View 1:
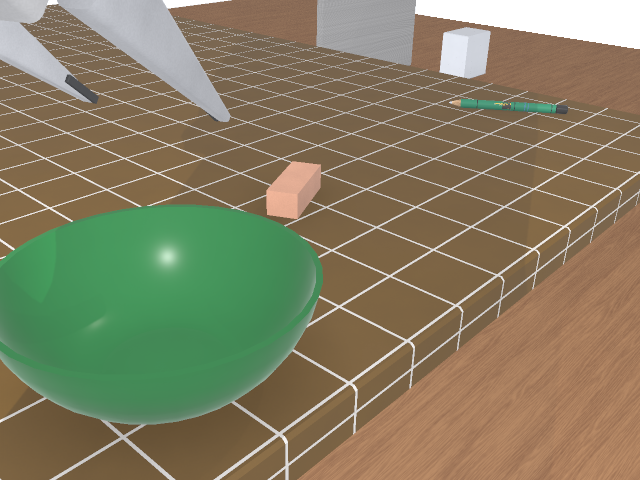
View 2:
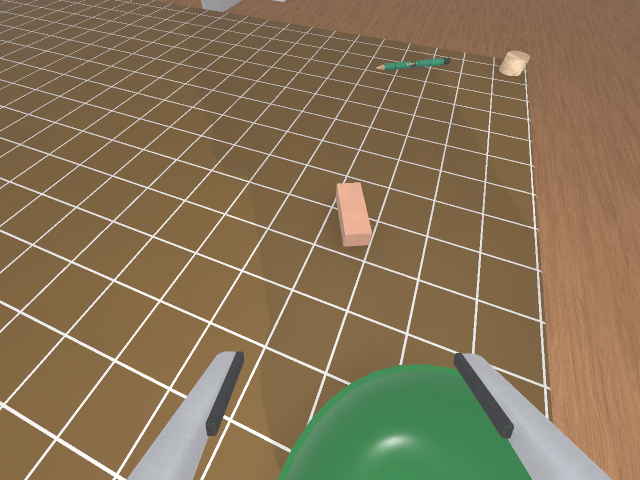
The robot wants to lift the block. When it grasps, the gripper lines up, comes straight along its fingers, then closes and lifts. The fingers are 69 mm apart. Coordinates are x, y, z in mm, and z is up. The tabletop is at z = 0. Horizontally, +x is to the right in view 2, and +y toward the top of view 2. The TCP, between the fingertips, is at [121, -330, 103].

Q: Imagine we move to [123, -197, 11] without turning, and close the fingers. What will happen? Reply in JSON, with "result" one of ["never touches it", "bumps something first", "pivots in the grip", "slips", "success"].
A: {"result": "success"}

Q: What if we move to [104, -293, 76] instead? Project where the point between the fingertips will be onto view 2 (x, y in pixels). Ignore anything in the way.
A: [304, 284]

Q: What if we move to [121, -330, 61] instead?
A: [339, 371]
